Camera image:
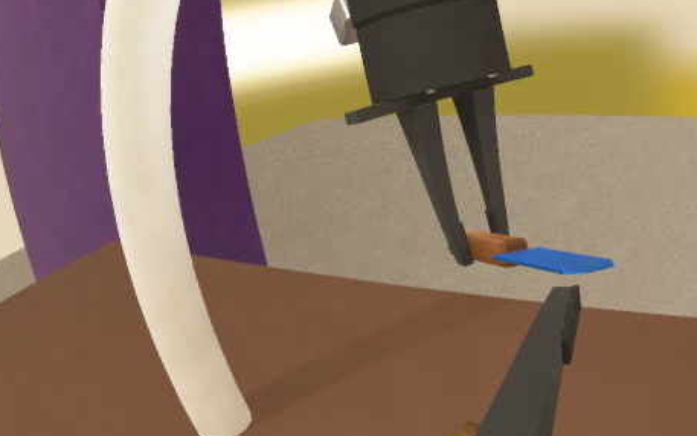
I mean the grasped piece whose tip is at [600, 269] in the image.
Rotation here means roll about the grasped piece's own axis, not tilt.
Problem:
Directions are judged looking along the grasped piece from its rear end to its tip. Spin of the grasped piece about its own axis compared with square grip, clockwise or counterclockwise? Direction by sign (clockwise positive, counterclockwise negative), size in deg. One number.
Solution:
-11.5
